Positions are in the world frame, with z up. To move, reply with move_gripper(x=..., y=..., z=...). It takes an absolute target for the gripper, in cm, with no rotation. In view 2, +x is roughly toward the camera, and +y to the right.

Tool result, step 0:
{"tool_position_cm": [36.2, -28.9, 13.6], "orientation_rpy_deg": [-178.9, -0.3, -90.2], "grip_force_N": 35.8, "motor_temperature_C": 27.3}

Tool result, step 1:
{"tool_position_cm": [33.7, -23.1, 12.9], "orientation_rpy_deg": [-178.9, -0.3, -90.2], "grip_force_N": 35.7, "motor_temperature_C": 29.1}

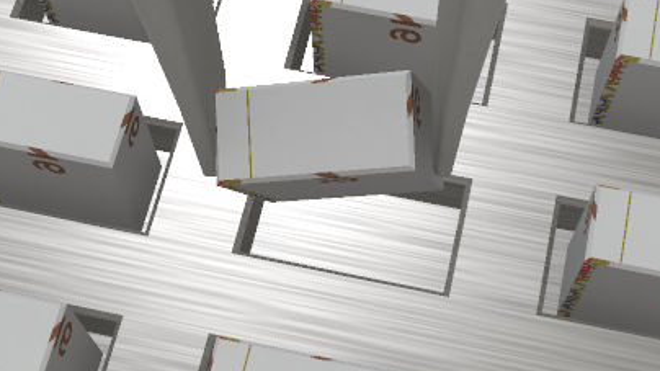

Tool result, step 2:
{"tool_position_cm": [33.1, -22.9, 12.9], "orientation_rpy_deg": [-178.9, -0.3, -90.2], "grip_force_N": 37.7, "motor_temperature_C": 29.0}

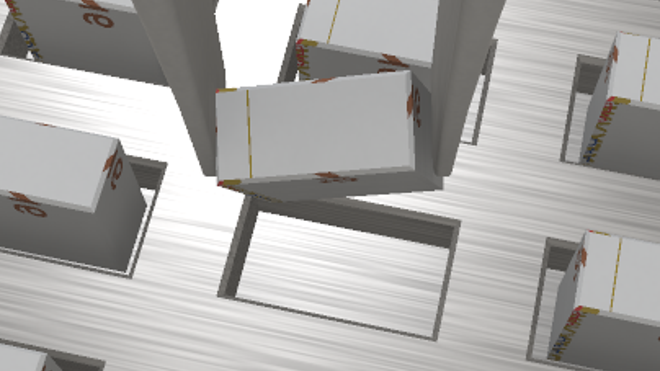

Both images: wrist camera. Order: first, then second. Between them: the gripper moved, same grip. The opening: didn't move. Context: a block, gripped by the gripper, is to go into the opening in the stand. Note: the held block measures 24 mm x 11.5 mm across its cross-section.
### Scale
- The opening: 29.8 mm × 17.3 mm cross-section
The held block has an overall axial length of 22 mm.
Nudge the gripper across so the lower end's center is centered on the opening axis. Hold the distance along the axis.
move_gripper(x=34.1, y=-23.1, z=12.9)
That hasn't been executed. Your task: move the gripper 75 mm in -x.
move_gripper(x=25.6, y=-22.9, z=12.9)
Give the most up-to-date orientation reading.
[-178.9, -0.3, -90.2]
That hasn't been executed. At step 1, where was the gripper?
[33.7, -23.1, 12.9]
